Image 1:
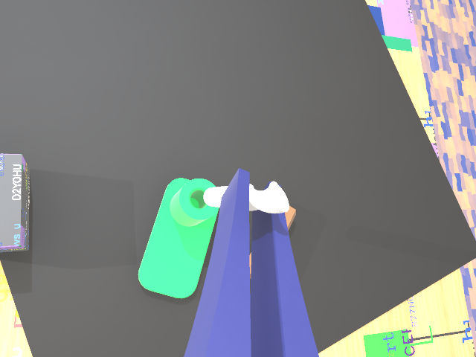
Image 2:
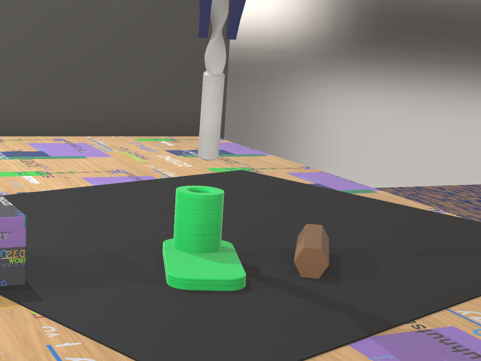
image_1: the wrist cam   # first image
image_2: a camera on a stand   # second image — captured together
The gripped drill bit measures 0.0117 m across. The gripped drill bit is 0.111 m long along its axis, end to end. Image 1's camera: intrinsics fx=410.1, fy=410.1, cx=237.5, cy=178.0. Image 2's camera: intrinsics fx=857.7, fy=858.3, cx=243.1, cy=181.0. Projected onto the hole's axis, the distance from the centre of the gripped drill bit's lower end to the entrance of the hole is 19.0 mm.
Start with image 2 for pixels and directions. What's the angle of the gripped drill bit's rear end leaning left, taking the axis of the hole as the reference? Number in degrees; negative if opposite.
-1
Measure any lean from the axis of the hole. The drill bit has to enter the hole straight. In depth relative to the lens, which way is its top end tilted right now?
Toward the lens
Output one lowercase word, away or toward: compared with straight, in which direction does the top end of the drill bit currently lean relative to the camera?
toward
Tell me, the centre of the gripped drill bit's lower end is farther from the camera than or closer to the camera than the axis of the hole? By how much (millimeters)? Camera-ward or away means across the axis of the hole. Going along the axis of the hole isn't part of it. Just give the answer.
closer, 1.0 mm
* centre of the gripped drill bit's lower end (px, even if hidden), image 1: [212, 196]
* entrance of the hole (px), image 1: [200, 198]
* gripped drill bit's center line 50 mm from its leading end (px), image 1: [233, 197]
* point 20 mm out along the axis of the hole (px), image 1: [208, 192]
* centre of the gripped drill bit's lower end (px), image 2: [208, 157]
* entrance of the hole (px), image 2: [200, 190]
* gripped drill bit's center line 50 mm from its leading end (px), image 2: [214, 71]
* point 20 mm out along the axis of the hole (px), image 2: [202, 155]
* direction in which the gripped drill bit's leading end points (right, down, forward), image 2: [-0.08, 0.92, 0.37]
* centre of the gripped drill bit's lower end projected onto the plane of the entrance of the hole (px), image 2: [206, 190]
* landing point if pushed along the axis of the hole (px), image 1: [204, 202]
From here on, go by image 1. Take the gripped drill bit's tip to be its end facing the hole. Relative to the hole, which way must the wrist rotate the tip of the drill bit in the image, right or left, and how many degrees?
Left, 3 degrees
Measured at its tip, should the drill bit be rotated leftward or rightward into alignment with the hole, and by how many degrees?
Leftward, 3°
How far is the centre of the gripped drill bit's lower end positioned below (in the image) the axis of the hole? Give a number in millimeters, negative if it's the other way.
2.2
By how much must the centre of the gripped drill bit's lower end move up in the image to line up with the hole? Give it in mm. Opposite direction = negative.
2.2
